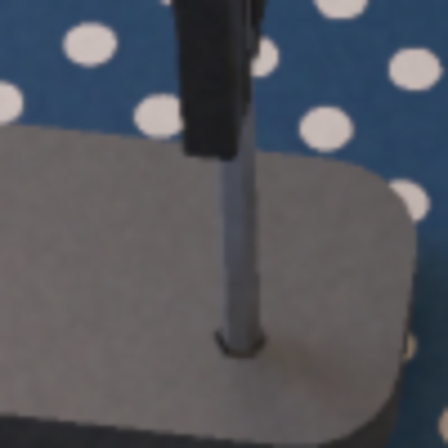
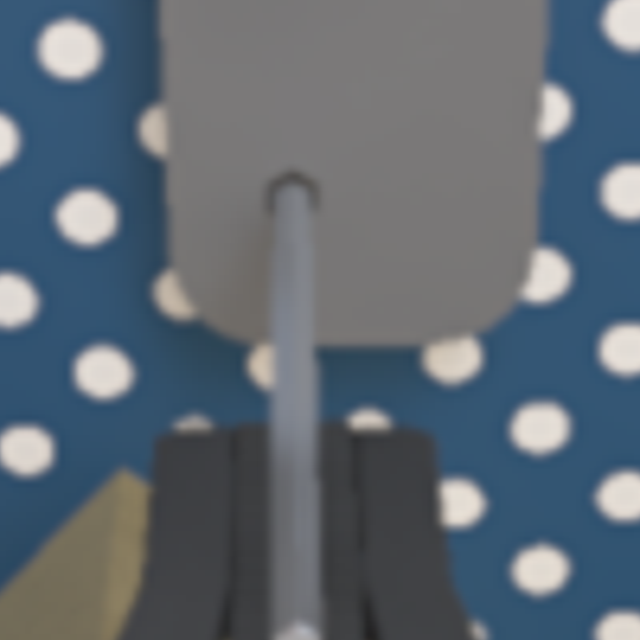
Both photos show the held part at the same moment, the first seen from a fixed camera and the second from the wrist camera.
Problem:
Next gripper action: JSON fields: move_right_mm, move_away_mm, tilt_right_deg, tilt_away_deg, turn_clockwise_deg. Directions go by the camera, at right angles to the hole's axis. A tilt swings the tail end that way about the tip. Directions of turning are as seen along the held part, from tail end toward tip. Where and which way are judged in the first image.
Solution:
{"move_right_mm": 0.0, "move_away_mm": 0.0, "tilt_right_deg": 0, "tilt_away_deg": 0, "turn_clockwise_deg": 0}
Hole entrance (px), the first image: (241, 338)
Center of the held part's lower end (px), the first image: (241, 337)
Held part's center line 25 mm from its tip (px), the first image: (235, 173)
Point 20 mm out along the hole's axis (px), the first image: (236, 209)
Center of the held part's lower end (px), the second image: (292, 198)
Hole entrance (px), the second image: (292, 197)
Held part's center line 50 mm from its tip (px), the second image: (296, 550)
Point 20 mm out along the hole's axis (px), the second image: (293, 316)
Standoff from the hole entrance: 0 mm
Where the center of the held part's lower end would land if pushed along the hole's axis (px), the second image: (292, 197)
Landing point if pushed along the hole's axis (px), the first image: (241, 338)

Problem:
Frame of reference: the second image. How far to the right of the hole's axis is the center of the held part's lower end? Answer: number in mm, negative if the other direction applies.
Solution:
0
